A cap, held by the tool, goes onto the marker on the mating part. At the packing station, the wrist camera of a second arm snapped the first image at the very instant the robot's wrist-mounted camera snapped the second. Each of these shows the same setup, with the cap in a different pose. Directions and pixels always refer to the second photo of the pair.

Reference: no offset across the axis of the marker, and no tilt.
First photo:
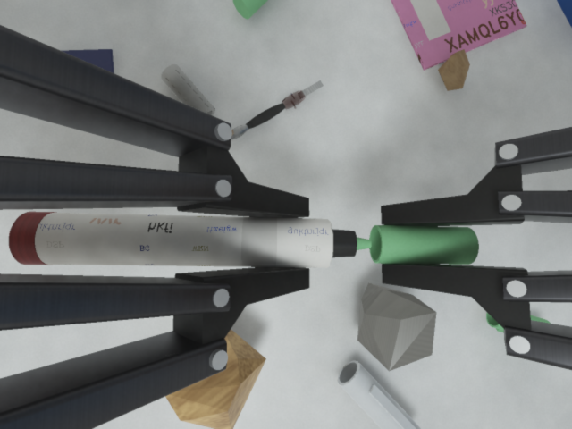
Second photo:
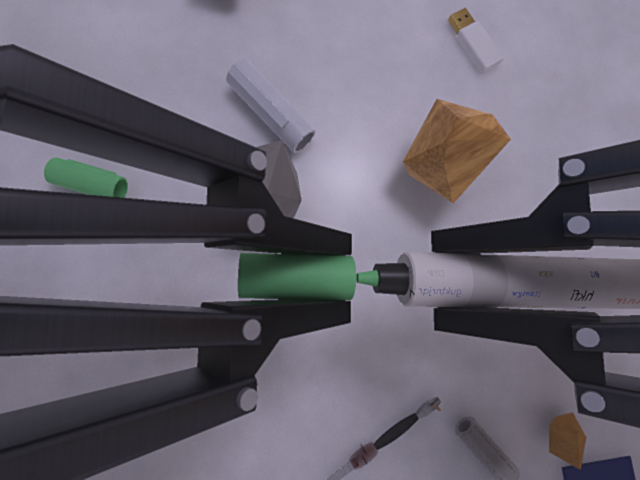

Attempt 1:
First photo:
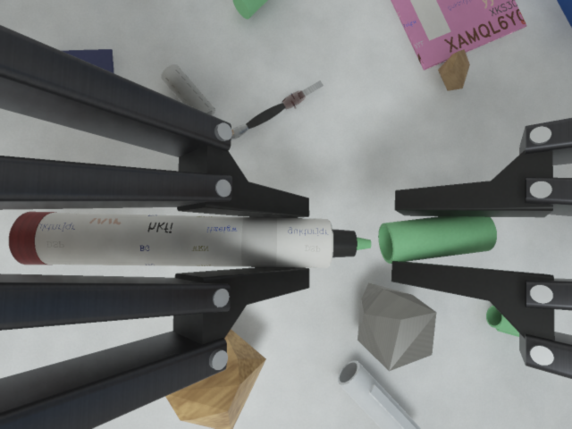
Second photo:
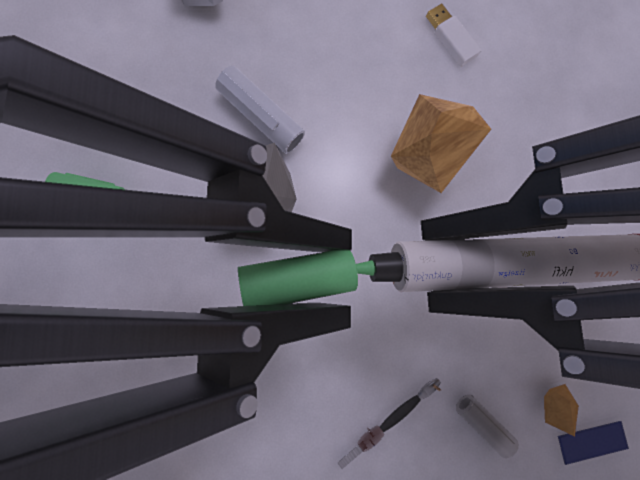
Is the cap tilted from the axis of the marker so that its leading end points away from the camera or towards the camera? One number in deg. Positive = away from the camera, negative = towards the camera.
1
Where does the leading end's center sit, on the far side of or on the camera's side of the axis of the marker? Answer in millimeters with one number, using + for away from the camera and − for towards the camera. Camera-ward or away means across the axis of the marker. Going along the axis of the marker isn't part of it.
-7.3
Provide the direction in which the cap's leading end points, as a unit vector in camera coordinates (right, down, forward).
[0.97, -0.16, 0.18]

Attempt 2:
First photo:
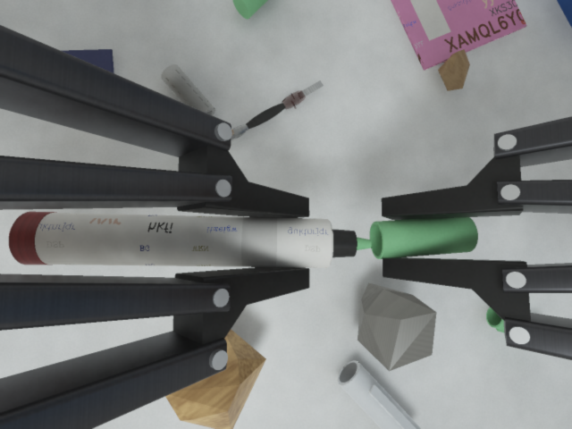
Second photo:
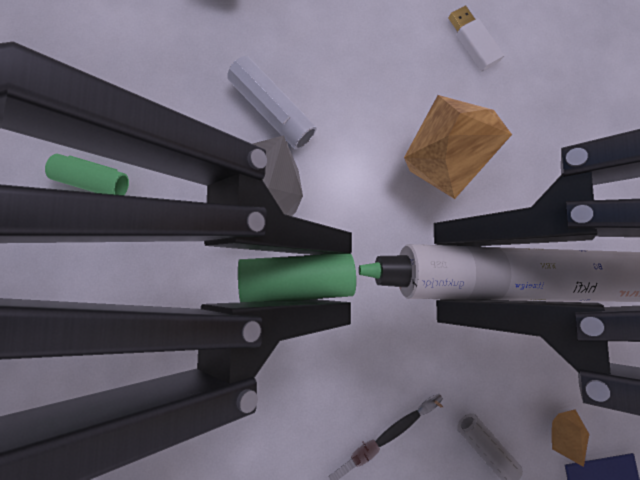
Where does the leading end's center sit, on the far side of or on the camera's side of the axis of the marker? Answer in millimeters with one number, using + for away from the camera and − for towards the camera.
0.7
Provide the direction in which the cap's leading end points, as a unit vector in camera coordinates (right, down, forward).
[0.99, -0.06, 0.13]

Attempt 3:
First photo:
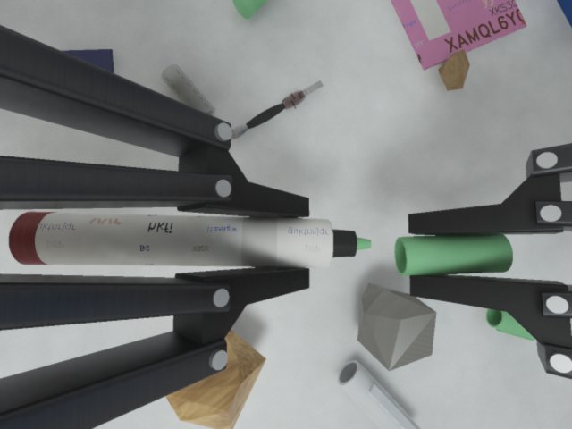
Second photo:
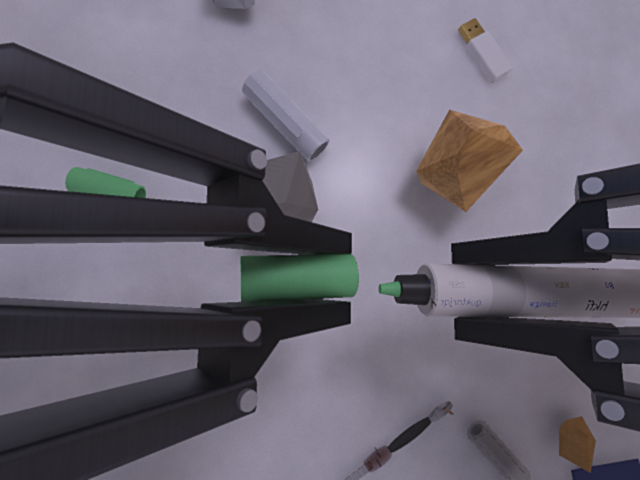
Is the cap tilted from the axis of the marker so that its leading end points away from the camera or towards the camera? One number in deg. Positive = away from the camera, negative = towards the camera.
6
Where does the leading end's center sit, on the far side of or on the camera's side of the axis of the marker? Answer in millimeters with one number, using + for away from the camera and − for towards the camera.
-2.7
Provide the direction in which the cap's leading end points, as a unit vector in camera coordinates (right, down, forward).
[0.97, -0.01, 0.24]
